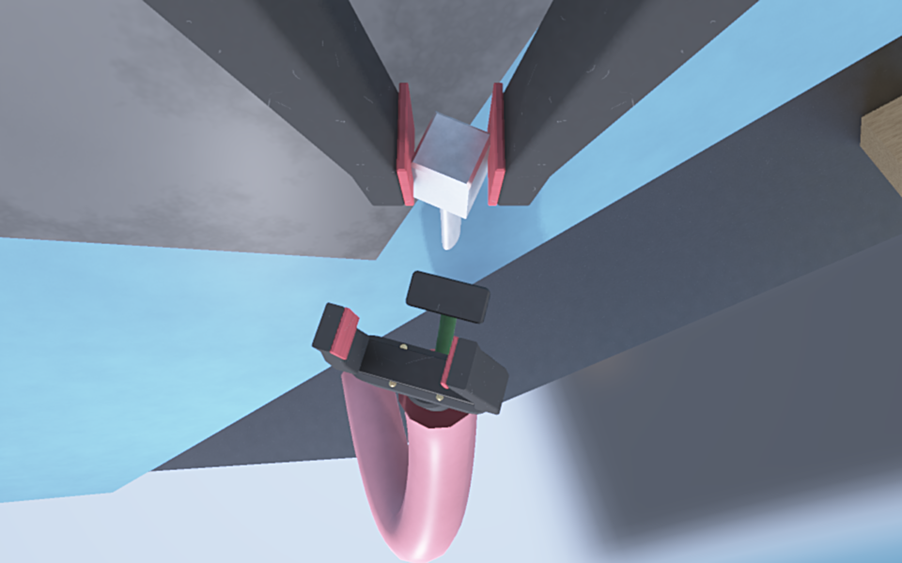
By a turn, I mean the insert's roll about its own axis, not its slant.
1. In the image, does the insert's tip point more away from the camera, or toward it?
away
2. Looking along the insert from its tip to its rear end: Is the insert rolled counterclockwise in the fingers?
yes
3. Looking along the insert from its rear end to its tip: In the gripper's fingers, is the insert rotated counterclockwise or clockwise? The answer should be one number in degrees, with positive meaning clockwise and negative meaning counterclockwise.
24
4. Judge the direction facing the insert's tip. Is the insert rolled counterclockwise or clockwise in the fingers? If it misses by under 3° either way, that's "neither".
counterclockwise
